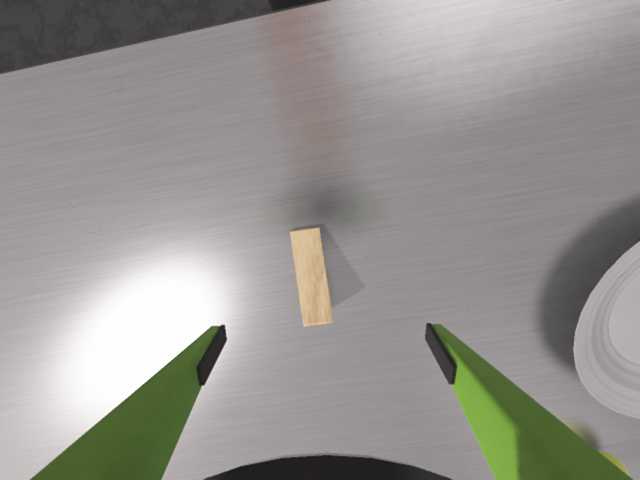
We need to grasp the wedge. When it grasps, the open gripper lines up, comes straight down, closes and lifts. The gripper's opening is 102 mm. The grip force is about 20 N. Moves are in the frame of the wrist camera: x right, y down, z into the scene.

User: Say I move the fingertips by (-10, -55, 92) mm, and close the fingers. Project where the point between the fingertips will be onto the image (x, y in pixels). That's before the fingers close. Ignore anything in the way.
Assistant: (310, 230)

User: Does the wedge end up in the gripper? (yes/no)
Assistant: no

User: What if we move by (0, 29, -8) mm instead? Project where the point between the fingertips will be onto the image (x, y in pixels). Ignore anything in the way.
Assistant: (325, 396)

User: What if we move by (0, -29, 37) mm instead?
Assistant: (324, 267)
